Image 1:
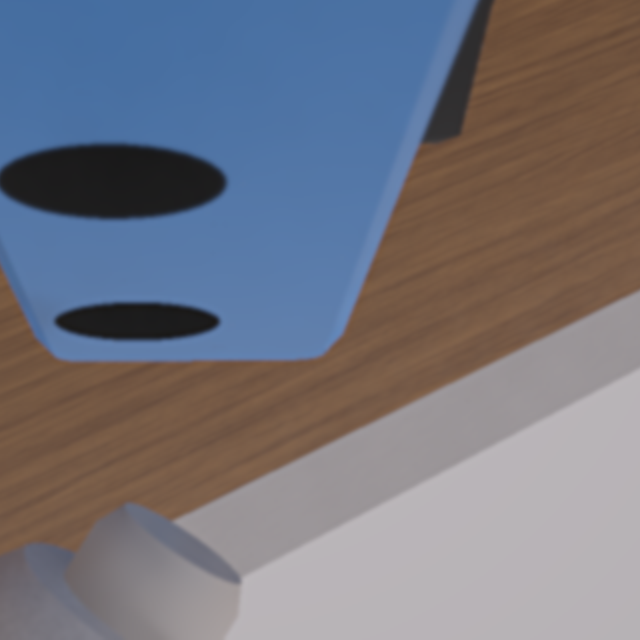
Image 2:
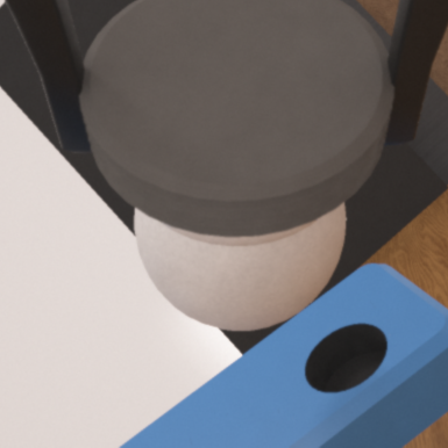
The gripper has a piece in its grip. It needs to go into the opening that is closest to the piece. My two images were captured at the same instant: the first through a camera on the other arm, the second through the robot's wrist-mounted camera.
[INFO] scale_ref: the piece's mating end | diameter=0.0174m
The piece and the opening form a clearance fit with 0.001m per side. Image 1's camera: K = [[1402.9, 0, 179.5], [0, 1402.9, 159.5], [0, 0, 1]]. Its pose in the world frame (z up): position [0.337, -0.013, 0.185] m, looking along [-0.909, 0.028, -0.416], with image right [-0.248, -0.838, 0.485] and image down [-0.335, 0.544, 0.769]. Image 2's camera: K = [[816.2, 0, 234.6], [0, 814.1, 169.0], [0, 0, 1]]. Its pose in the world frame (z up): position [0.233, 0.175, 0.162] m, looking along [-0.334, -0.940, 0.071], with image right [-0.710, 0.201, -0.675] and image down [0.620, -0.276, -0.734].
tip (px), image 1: (183, 542)
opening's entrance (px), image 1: (137, 322)
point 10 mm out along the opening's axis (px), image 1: (137, 408)
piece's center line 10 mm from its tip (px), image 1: (130, 625)
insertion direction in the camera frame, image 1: [-0.01, -0.94, 0.35]
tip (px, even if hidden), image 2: (241, 288)
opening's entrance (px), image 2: (345, 356)
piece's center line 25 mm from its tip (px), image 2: (239, 219)
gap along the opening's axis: 25.6 mm
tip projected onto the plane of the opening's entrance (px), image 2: (298, 372)
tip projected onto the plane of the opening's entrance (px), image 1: (181, 301)
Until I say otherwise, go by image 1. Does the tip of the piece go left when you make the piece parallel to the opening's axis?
yes
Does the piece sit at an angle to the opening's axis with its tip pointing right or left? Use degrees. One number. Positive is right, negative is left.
+33
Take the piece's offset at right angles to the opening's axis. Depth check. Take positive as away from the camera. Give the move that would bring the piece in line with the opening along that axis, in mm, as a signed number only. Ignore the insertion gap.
+9.9
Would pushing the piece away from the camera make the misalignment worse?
No
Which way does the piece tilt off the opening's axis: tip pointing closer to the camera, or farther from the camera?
closer
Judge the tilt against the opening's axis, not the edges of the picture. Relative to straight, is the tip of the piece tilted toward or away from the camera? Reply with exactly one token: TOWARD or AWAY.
TOWARD
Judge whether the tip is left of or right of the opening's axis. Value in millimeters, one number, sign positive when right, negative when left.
+5.0
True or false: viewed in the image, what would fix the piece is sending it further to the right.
False
